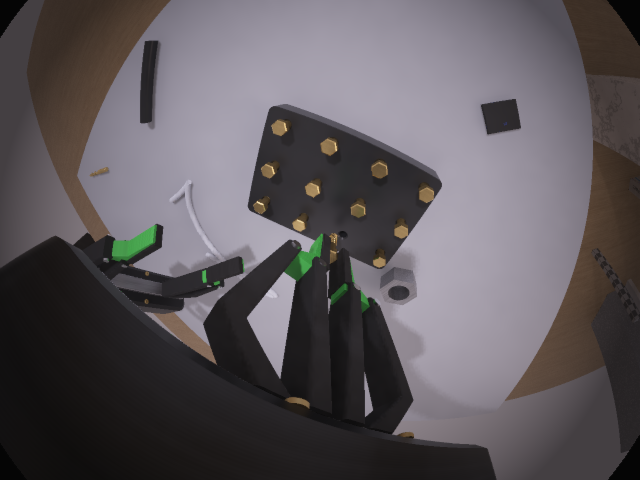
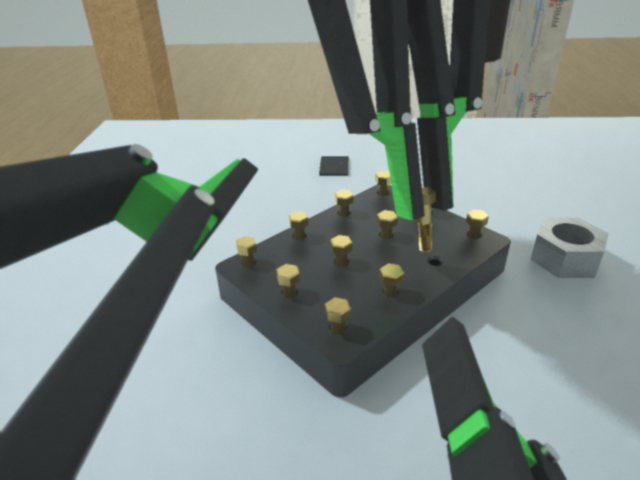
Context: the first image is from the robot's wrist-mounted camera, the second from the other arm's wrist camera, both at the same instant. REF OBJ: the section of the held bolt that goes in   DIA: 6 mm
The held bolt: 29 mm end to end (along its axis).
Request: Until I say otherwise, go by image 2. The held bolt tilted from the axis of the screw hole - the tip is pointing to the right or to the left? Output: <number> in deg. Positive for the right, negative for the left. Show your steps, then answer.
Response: Tip at (425, 249)
20 mm back along its center line: (424, 210)
If it were straight, that would be at (430, 213)
The difference has a component of 6.2 px to the left
At about 2.26 px/mm, that's 6.2 / 2.26 = 2.7 mm
Its tail end leans asin(2.7 / 20) = 8° that way, so its tip points to the right
=> 8
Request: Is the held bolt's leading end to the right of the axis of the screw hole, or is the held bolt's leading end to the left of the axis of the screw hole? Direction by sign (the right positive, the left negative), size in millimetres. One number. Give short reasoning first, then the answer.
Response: Tip at (425, 249), screw hole at (435, 261)
Gap along the axis ≈ 8.9 mm
Pushed straight in, it lands at (424, 264)
Its miss has a component of 10.9 px to the left
Scale that way ≈ 2.12 px/mm
Offset = 10.9 / 2.12 = 5.1 mm
=> -5.1
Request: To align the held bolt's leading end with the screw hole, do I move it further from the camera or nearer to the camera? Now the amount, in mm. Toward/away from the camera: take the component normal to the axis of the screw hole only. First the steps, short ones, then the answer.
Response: Image 2: tip at (425, 249), screw hole at (435, 261)
Image 1: tip at (333, 236), screw hole at (342, 235)
Let g be the gap along the axis, d the offset away from image 2's camera, and s the offset to the right in image 2
s ≈ -5.1 mm
In image 2 it looks 4.7 mm out along the axis: 0.81 g + 0.59 d + 0.01 s = 4.7
In image 1 it looks -6.0 mm across the axis (right is positive): 0.91 d + 0.41 s = -6.0
Solving: g = 9.0 mm, d = -4.3 mm
=> further, 4.3 mm
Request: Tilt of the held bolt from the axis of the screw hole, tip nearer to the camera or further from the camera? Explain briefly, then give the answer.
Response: If it were straight, the held bolt would be seen about 55° from end-on
It's seen about 64° from end-on
Its tail end leans 64 - 55 = 9° further from the camera, so its tip points nearer to the camera
=> nearer
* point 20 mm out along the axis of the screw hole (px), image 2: (440, 226)
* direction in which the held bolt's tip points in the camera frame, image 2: [0.12, 0.91, 0.40]
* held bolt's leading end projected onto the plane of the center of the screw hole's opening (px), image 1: (336, 229)
